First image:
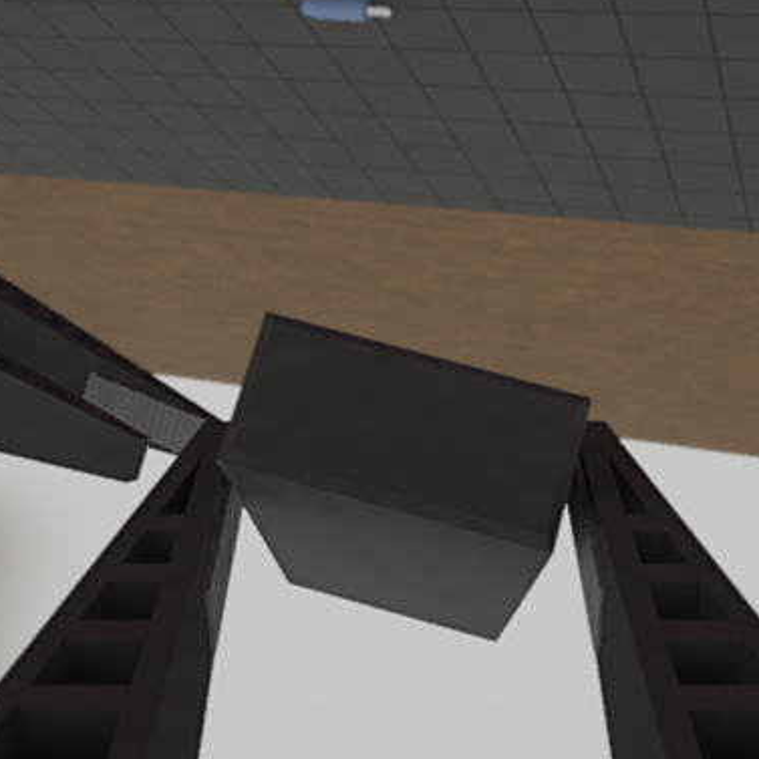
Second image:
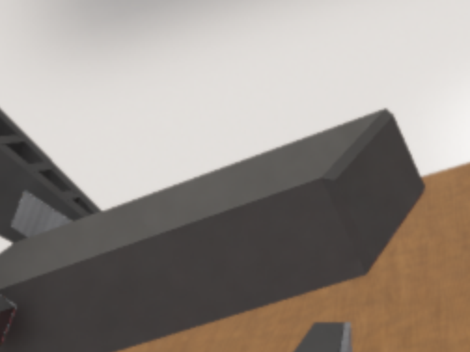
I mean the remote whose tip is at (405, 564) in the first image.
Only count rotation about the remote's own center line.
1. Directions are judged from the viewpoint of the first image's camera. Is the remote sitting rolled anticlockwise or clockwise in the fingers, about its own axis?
Clockwise

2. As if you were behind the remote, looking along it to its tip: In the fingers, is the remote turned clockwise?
Yes

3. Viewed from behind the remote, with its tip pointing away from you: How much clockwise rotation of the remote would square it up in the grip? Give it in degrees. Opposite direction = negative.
-15.7

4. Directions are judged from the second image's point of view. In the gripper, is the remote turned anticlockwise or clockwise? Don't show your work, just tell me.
Anticlockwise
